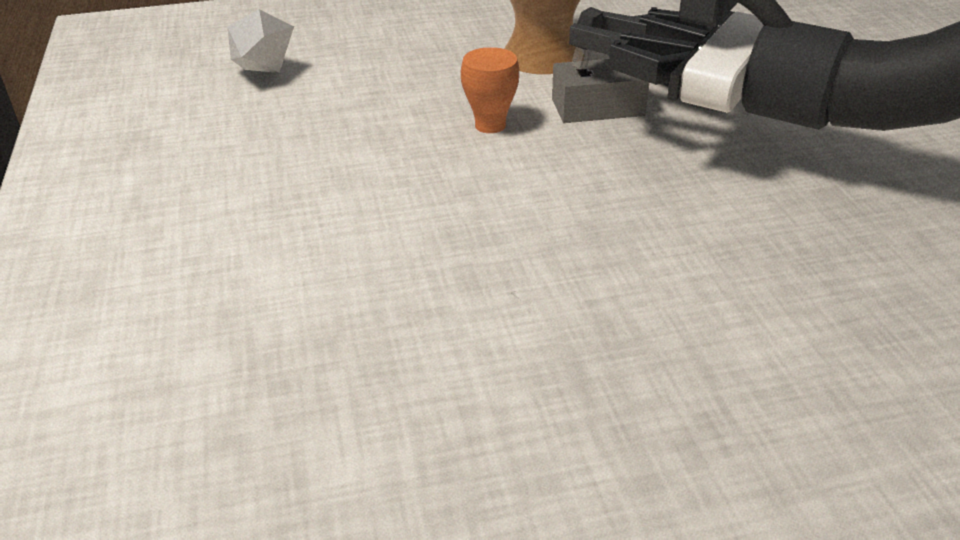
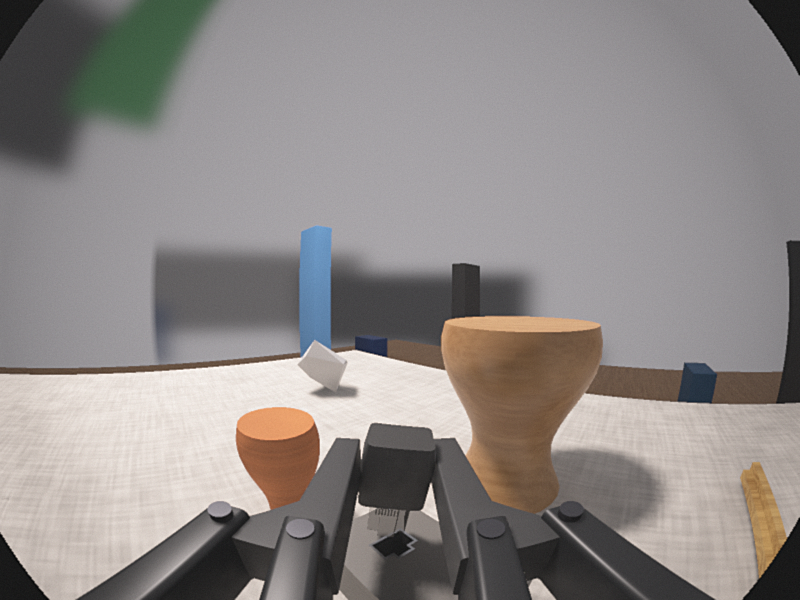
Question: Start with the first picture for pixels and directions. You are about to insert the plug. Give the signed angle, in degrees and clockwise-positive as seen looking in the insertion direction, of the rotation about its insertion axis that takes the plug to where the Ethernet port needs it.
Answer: -40°

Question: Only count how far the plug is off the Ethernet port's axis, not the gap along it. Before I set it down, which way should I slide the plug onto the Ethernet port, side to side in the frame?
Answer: Right

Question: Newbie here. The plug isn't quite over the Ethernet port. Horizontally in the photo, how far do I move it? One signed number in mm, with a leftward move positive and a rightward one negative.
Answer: -4 mm

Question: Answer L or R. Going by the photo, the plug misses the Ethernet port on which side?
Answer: L

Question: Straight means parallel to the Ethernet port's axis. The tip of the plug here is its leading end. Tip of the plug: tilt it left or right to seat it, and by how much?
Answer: Right by 10°

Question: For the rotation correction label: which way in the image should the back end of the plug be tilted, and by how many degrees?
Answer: Left, 10°

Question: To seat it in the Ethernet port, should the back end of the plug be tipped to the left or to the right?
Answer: left

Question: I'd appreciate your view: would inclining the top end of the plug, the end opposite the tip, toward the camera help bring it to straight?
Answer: Yes

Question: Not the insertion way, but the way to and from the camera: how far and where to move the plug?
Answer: 1 mm farther from the camera
